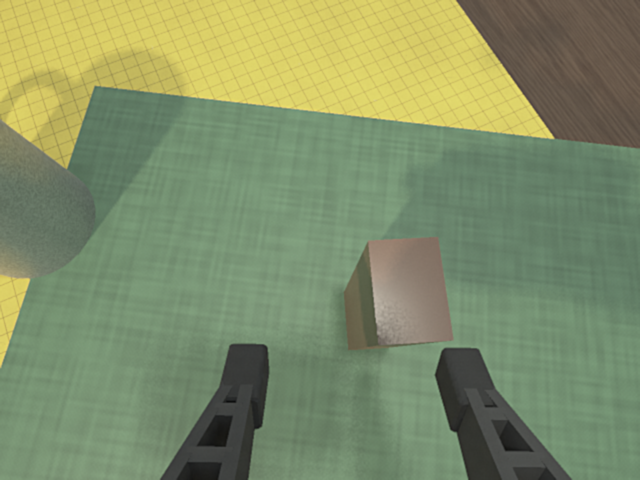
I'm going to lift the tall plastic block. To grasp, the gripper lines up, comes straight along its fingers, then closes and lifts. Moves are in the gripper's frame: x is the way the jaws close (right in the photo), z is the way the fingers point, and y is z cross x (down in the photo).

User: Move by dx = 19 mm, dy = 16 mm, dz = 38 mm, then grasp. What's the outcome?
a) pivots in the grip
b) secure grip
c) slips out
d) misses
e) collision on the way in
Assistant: b

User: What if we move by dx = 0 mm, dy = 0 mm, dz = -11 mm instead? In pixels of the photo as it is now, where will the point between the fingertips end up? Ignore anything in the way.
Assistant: [356, 402]

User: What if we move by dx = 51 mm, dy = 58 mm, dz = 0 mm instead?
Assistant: [494, 479]

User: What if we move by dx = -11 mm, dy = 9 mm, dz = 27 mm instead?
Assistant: [310, 307]

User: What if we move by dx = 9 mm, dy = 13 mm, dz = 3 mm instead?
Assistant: [383, 383]
